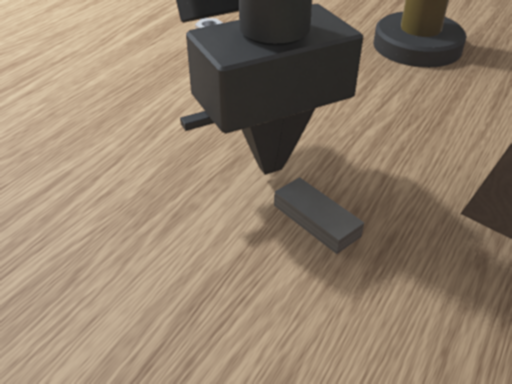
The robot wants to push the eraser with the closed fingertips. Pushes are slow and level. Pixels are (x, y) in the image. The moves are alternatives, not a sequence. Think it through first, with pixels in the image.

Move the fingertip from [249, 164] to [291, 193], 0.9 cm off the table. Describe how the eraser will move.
Center of mass: [317, 213]
The line of the push goes through the center of mass.
That leaves almost no lever to turn it.
Answer: It slides along with almost no turn.

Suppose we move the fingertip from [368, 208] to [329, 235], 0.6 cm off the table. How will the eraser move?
Center of mass: [317, 213]
Looking along the push, its line passes 1.8 cm left of the center of mass.
Pushing on the left turns it clockwise.
Answer: It slides, and turns clockwise by about 45° (seen from above).
